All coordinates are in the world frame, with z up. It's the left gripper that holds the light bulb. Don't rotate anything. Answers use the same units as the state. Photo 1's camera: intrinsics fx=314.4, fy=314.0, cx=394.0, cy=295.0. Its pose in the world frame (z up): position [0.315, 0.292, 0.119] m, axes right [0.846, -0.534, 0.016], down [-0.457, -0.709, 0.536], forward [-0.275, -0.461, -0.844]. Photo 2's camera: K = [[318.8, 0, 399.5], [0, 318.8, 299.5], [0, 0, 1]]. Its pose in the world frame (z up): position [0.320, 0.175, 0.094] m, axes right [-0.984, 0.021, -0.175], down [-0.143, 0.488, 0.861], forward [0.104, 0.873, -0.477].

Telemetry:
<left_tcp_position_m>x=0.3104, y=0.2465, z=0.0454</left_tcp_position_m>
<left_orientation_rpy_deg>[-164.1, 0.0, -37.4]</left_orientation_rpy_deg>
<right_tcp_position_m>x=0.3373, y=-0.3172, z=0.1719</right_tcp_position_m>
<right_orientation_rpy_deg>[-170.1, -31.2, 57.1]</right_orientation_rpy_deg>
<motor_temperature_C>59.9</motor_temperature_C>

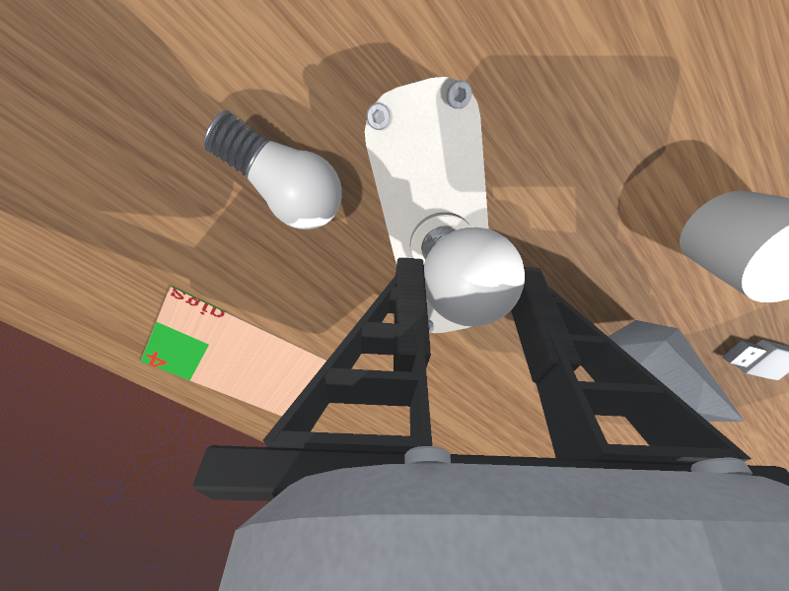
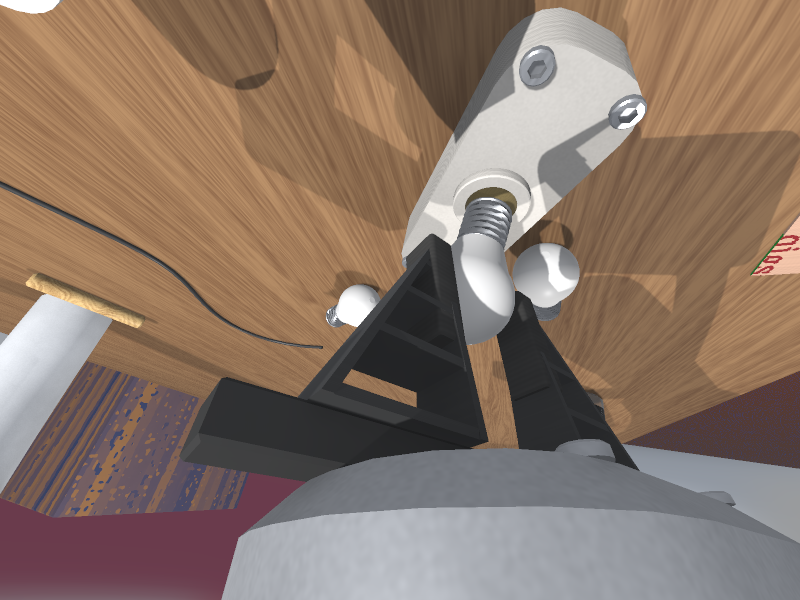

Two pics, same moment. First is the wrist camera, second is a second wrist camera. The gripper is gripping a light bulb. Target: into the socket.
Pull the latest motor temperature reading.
59.9 C

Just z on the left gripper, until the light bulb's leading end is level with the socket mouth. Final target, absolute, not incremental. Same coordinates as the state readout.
x=0.3104, y=0.2465, z=0.0442
